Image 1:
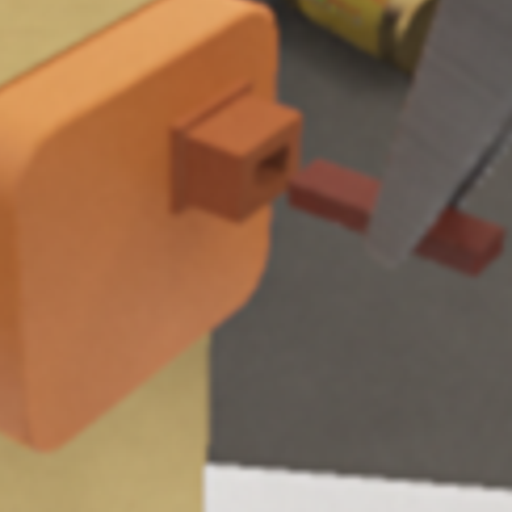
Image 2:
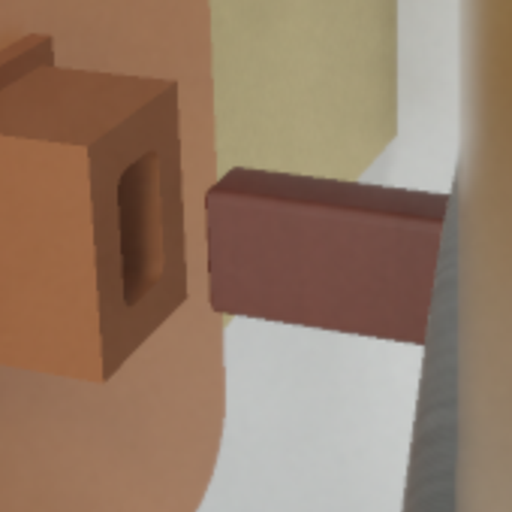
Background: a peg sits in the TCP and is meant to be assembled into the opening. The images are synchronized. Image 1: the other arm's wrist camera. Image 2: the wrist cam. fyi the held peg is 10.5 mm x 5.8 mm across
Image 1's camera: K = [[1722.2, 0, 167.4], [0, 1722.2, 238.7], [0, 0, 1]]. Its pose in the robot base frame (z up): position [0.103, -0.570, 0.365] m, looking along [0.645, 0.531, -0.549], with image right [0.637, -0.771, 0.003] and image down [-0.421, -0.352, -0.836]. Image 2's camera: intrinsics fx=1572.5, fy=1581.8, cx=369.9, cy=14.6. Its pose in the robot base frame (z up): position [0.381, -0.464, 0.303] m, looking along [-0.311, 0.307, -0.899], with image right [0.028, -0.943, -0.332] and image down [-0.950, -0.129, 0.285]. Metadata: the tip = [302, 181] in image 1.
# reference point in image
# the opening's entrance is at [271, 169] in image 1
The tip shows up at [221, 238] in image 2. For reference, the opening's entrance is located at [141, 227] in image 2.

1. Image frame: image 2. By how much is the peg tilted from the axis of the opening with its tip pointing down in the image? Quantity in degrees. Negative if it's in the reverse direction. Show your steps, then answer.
Tip at [221, 238]
10 mm back along its center line: [341, 255]
If it were straight, that would be at [341, 256]
The difference has a component of 0.3 px up in the image
At about 13.37 px/mm, that's 0.3 / 13.37 = 0.0 mm
Its rear end leans asin(0.0 / 10) = 0° that way
So: 0

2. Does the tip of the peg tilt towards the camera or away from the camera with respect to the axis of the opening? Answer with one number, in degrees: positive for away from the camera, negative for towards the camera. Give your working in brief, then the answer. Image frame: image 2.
If it were straight, the peg would be seen about 67° from end-on
It's seen about 67° from end-on
Its rear end leans 67 - 67 = 0°
So: 0
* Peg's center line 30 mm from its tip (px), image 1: [446, 236]
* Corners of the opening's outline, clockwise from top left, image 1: [253, 165], [289, 140], [287, 172], [252, 198]
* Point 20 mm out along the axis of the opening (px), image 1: [363, 204]
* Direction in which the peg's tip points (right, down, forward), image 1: [-0.80, -0.33, 0.50]
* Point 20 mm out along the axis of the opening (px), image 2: [379, 263]
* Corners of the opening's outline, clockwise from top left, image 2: [116, 176], [157, 143], [164, 275], [124, 313]
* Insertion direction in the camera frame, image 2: [-0.94, -0.09, 0.32]
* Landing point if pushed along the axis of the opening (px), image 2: [142, 226]
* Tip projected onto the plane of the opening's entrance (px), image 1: [271, 169]
